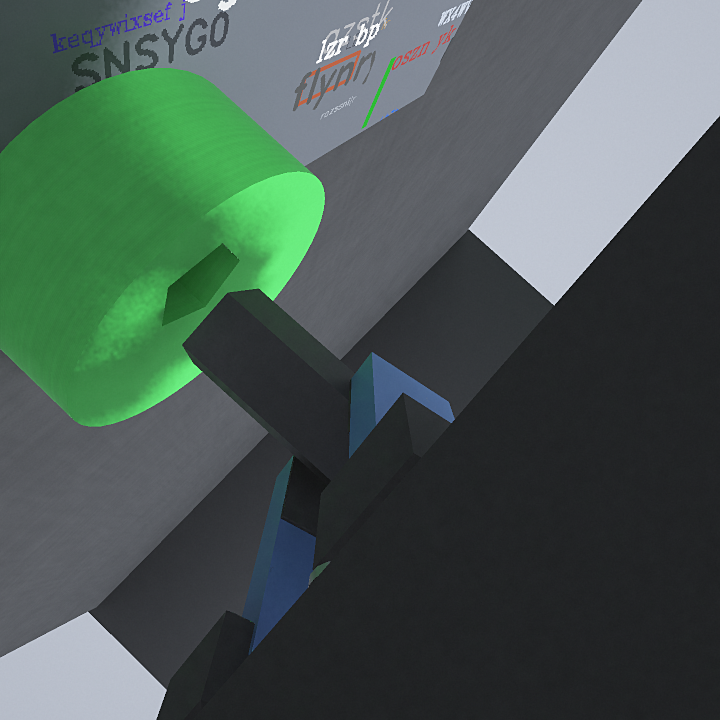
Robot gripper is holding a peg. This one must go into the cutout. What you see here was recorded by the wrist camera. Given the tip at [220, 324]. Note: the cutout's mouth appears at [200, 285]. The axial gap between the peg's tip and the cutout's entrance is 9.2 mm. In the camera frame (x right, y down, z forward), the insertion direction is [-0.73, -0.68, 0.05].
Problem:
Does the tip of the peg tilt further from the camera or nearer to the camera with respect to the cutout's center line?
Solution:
Further

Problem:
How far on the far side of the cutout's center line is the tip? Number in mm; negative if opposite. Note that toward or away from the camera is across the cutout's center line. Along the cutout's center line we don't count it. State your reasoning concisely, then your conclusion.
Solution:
Tip at [220, 324], cutout at [200, 285]
Gap along the axis ≈ 9.2 mm
Pushed straight in, it lands at [188, 294]
Its miss has a component of 2.1 px nearer to the camera
Scale that way ≈ 1.78 px/mm
Offset = 2.1 / 1.78 = 1.2 mm
=> -1.2

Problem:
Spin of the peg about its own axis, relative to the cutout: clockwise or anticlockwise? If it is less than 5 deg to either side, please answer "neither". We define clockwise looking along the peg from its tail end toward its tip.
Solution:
Anticlockwise

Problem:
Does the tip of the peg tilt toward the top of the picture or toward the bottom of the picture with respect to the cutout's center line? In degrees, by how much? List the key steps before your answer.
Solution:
Tip at [220, 324]
30 mm back along its center line: [328, 420]
If it were straight, that would be at [326, 422]
The difference has a component of 3.0 px toward the top of the picture
At about 4.95 px/mm, that's 3.0 / 4.95 = 0.6 mm
Its tail end leans asin(0.6 / 30) = 1° that way, so its tip points toward the bottom of the picture
=> 1 deg down

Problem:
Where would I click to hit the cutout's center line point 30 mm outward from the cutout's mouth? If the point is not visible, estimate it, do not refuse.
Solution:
[304, 381]
